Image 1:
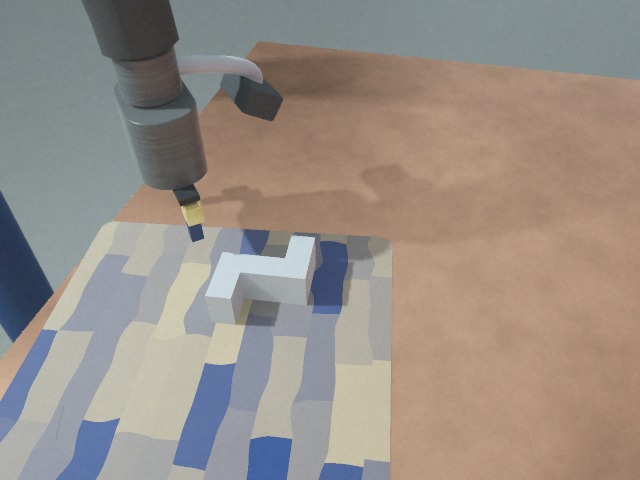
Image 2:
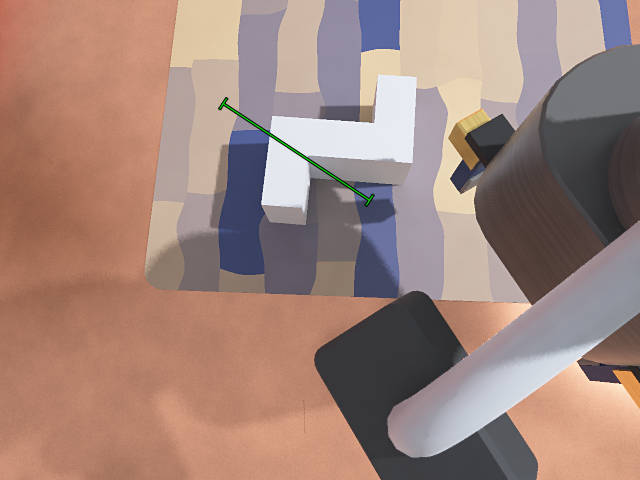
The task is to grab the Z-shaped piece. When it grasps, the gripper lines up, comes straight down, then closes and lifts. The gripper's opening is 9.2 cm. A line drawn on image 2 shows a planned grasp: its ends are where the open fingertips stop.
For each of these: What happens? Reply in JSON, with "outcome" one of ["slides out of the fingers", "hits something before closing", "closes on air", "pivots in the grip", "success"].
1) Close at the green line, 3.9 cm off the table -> {"outcome": "closes on air"}
